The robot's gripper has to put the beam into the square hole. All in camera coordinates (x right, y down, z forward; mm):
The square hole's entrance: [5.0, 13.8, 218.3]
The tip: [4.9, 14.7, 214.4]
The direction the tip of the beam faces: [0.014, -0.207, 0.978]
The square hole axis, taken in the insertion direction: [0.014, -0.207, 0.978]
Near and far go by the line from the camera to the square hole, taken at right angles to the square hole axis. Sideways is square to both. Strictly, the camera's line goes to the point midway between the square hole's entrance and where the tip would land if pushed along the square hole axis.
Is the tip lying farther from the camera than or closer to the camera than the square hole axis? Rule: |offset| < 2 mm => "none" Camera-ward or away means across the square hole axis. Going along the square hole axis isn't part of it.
none
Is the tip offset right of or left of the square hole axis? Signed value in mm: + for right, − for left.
-0.1
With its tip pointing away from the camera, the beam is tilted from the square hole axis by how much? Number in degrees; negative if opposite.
0
